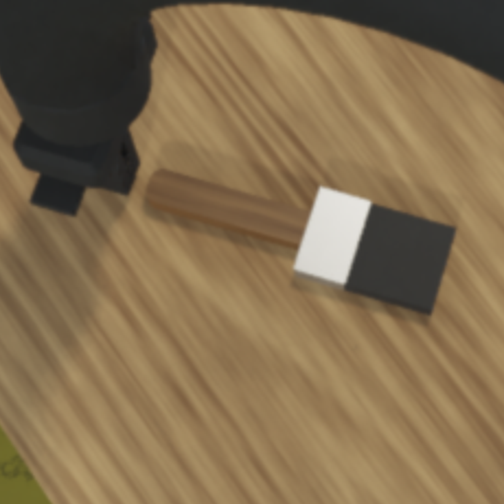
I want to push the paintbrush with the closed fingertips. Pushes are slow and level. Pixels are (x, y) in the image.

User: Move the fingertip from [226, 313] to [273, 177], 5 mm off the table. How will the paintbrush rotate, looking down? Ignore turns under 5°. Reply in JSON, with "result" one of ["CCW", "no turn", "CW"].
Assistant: {"result": "CW"}
